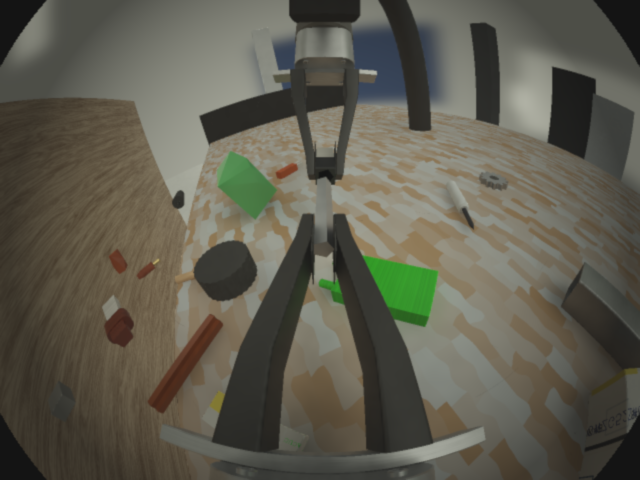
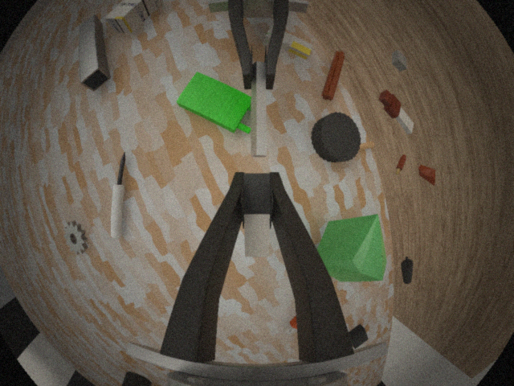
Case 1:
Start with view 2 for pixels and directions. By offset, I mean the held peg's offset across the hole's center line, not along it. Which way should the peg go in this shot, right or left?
It should go left.
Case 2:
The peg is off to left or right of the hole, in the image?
Right
